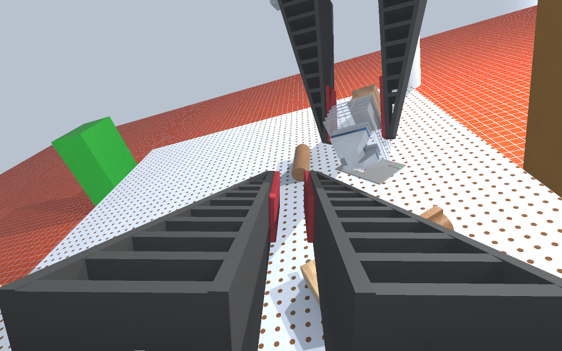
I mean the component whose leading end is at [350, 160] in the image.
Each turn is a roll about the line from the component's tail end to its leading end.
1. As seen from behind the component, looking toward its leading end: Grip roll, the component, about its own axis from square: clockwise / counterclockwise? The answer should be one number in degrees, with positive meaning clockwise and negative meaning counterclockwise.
10.7
